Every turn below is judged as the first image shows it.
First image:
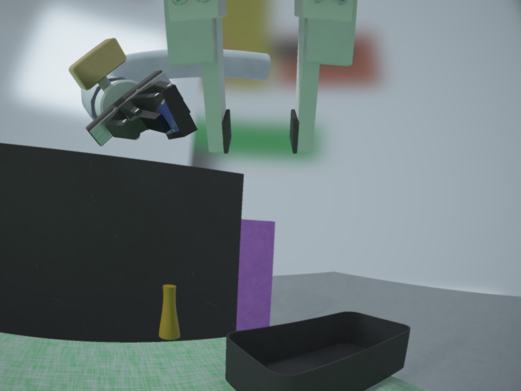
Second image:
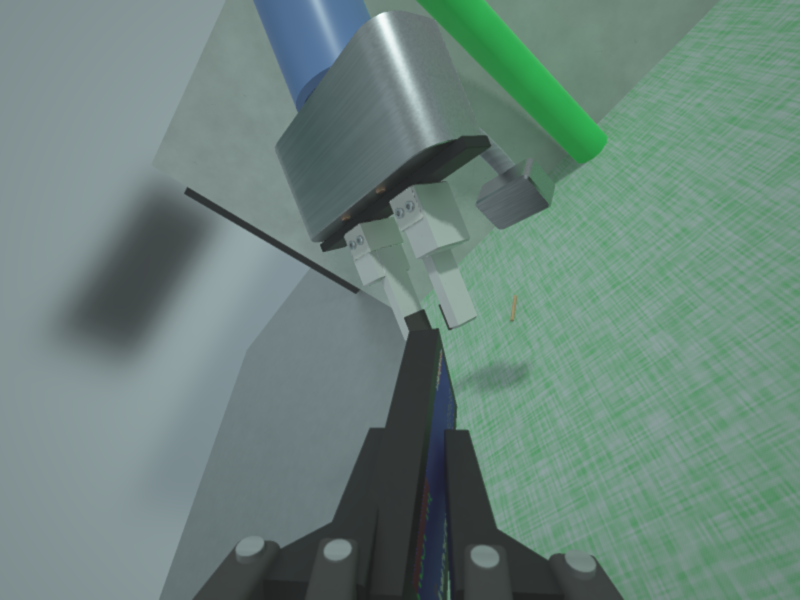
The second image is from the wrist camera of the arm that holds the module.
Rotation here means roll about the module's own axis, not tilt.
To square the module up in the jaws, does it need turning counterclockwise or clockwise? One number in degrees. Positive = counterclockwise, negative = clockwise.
12
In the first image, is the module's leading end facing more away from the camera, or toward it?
Toward
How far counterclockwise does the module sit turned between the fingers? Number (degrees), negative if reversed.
-12
